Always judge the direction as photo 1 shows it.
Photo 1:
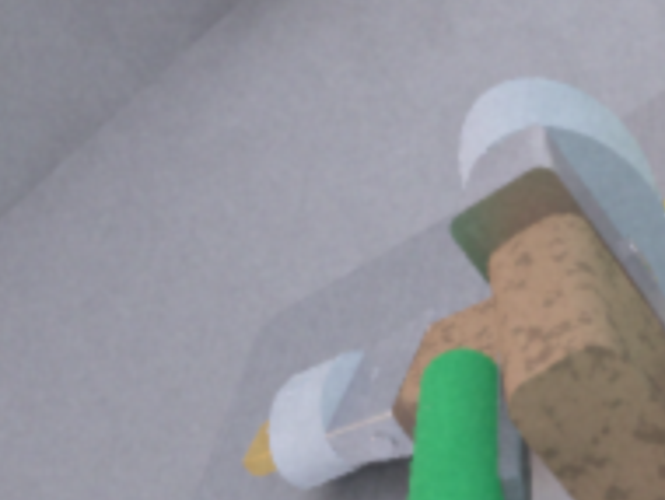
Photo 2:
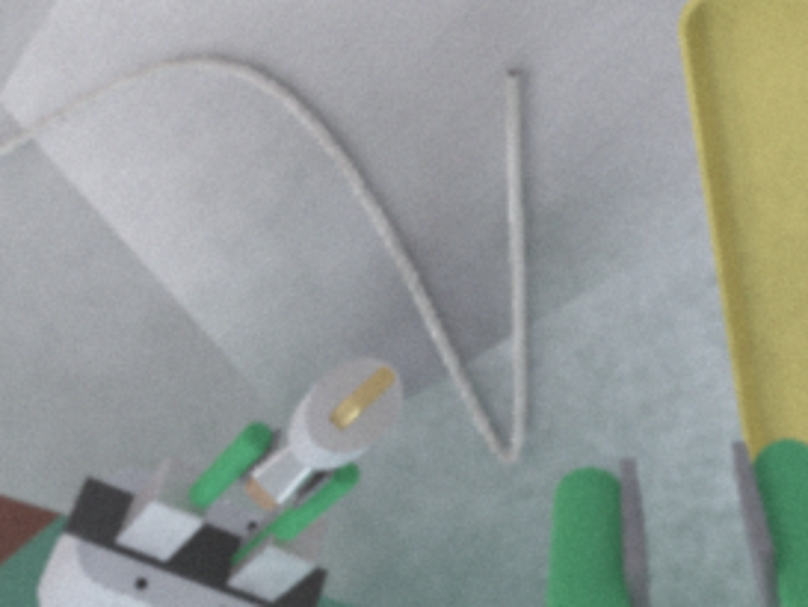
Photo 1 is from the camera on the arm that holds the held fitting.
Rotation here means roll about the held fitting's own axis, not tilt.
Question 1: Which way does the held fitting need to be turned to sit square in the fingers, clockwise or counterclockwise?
clockwise
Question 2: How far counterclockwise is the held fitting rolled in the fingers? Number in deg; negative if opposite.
25
